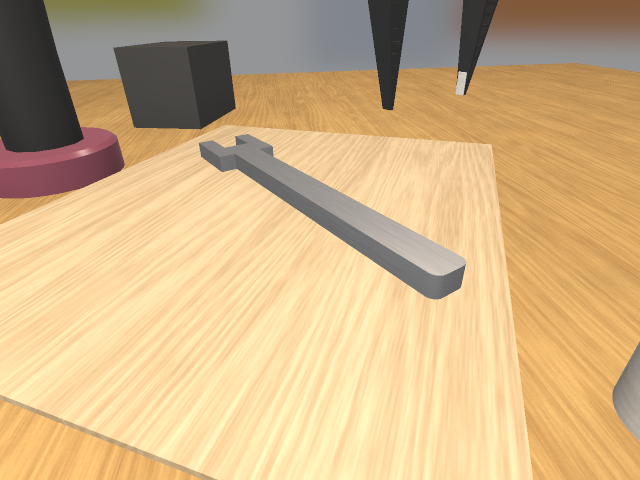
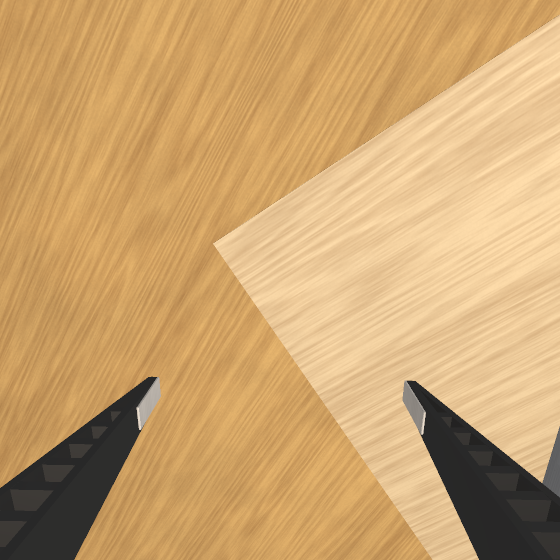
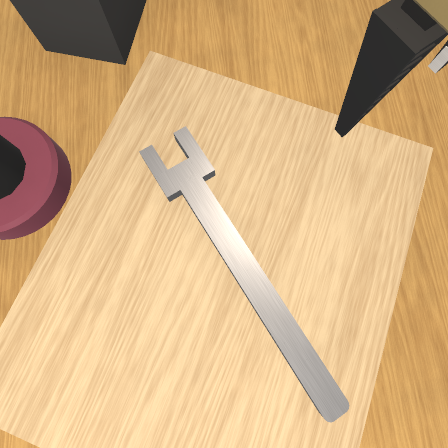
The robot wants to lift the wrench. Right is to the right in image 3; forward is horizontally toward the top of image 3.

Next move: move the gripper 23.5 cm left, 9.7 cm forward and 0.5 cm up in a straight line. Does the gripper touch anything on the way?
Yes
